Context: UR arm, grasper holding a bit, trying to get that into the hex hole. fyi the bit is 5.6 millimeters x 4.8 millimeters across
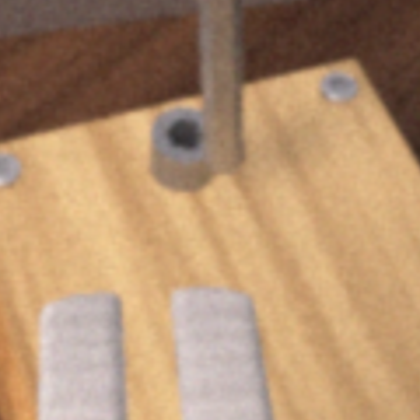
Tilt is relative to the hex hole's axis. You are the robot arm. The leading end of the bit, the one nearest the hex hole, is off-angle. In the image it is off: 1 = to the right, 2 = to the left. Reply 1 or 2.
1
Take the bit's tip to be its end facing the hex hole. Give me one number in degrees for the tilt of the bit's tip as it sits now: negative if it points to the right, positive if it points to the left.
-6°
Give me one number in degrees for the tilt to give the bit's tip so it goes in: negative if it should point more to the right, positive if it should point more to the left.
+6°
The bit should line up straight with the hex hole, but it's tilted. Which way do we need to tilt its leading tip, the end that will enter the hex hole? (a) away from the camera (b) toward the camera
a
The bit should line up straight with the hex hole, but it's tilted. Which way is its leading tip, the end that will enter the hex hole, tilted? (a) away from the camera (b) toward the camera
b
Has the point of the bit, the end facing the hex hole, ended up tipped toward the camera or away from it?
Toward the camera
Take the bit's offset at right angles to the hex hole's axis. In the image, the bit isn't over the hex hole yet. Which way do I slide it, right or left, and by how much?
Left, 6 mm
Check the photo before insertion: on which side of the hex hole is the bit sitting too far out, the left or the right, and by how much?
The right, 6 mm
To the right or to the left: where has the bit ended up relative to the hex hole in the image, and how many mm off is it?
To the right, 6 mm
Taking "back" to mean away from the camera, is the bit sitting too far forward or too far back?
too far forward
